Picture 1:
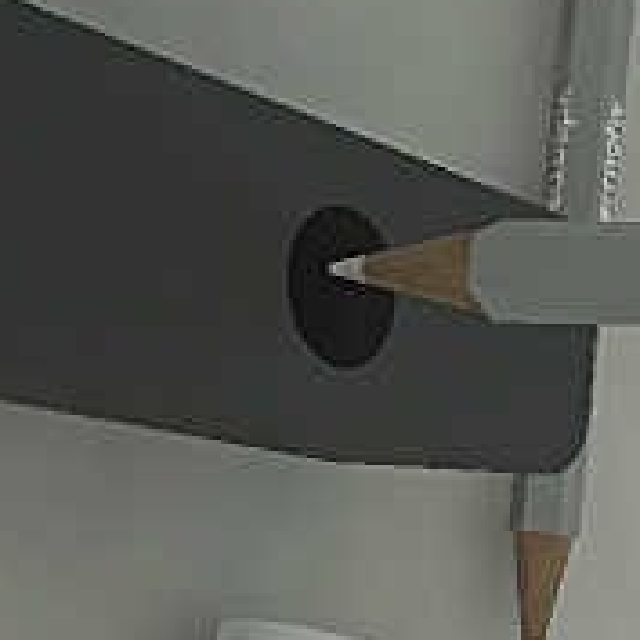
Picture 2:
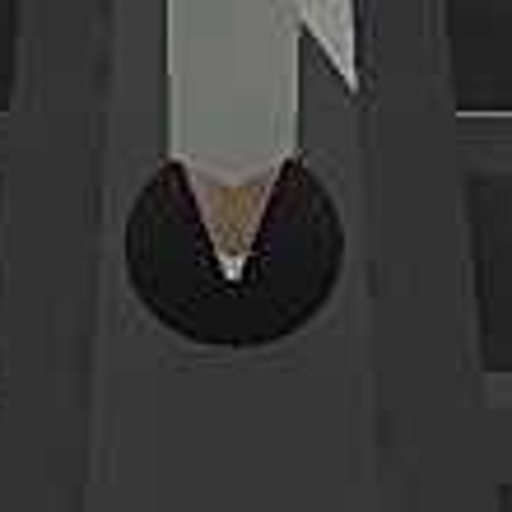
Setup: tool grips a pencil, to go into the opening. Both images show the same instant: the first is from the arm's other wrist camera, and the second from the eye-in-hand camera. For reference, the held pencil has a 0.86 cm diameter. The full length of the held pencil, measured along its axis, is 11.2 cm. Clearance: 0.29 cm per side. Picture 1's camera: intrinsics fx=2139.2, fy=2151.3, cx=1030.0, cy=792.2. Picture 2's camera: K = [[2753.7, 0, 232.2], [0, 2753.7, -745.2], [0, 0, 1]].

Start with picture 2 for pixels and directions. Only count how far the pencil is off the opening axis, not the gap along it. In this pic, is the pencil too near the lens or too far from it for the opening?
Too near
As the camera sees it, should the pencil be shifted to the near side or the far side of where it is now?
the far side
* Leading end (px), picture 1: (331, 268)
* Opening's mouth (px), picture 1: (343, 287)
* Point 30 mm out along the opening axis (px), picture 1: (624, 292)
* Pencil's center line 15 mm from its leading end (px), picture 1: (468, 270)
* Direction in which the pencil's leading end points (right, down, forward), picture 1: [-0.92, -0.11, 0.38]
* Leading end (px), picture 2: (232, 274)
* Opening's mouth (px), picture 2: (233, 242)
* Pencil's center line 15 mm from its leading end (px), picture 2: (232, 150)
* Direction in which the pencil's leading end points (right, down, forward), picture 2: [0.00, 0.75, 0.66]
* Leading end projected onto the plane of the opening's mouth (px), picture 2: (232, 275)
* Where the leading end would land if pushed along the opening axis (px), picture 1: (330, 268)
